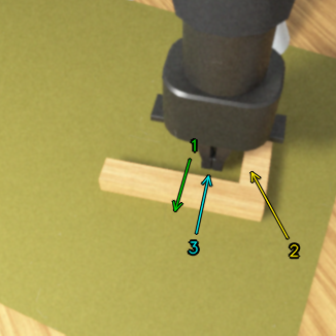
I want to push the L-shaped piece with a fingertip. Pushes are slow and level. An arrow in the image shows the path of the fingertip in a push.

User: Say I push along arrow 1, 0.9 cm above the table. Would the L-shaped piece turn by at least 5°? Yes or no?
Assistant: Yes
